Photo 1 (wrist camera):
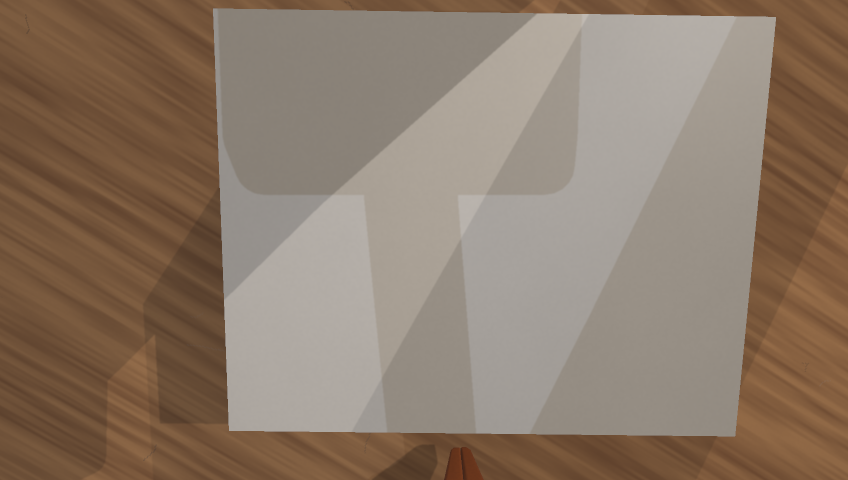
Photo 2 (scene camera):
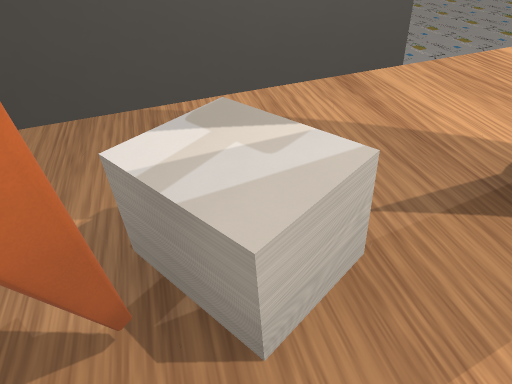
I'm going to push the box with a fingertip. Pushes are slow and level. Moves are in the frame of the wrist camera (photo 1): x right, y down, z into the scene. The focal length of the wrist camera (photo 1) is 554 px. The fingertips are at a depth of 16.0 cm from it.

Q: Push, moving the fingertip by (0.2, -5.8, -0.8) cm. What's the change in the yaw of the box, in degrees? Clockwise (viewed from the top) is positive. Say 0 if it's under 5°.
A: 0

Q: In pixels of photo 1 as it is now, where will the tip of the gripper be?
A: (468, 255)

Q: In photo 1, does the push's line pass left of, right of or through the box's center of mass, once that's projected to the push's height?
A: Through it
